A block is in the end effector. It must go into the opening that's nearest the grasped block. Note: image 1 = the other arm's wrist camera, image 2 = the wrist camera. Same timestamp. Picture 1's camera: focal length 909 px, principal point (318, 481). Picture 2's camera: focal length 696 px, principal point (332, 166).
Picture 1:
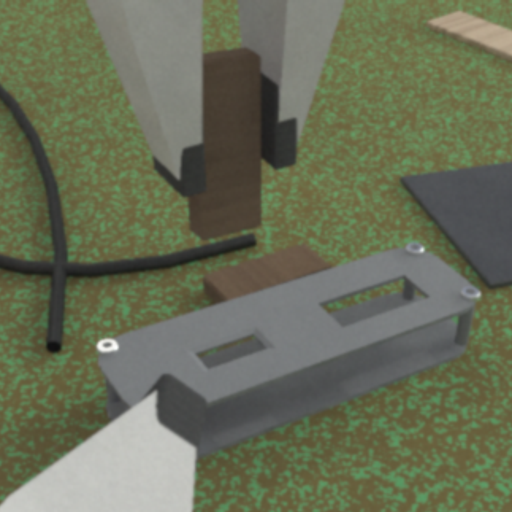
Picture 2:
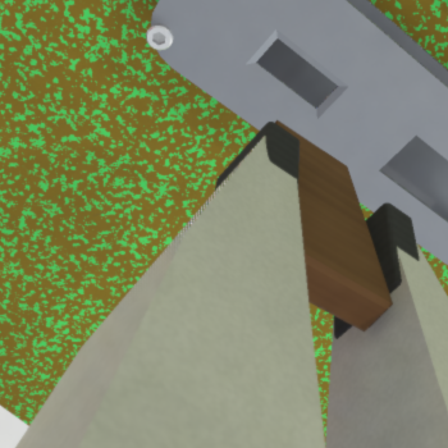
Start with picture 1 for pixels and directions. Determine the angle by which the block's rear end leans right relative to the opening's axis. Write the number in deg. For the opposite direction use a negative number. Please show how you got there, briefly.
Tip at (225, 230)
30 mm back along its center line: (222, 125)
If it were straight, that would be at (222, 129)
The difference has a component of 0.7 px right
At about 3.75 px/mm, that's 0.7 / 3.75 = 0.2 mm
Its rear end leans asin(0.2 / 30) = 0° that way
Answer: 0

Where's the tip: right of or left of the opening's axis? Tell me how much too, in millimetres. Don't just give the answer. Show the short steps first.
Tip at (225, 230), opening at (231, 348)
Gap along the axis ≈ 42.3 mm
Pushed straight in, it lands at (230, 347)
Its miss has a component of 1.0 px left
Scale that way ≈ 3.1 px/mm
Offset = 1.0 / 3.1 = 0.3 mm
Answer: Left, 0.3 mm

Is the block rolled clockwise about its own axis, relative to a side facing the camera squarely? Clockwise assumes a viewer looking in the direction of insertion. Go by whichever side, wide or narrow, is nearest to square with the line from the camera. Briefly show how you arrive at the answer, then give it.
Across its tip, its midline runs from (198, 237) to (252, 224)
Square to the camera, that would run from (194, 230) to (256, 230)
So it's rolled about 29° counterclockwise
Answer: No

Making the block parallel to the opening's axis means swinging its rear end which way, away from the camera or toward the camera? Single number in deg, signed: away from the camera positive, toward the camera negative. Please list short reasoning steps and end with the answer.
If it were straight, the block would be seen about 60° from end-on
It's seen about 65° from end-on
Its rear end leans 65 - 60 = 5° away from the camera, so its tip points toward the camera
Answer: -5

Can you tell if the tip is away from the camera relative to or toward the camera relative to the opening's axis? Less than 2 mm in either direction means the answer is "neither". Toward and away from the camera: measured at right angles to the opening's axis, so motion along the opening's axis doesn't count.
neither

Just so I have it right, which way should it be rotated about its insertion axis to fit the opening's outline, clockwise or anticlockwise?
Clockwise

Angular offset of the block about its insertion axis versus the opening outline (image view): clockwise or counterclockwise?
counterclockwise
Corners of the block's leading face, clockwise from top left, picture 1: (194, 233), (247, 220), (256, 227), (203, 241)
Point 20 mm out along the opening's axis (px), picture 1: (229, 296)
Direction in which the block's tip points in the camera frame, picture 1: [-0.04, 0.76, 0.65]
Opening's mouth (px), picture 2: (297, 75)
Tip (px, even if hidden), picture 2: (302, 153)
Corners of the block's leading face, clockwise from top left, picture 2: (277, 123), (340, 165), (325, 182), (262, 141)
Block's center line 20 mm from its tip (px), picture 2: (313, 203)
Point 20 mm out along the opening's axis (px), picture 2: (298, 109)
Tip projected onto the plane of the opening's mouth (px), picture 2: (299, 74)
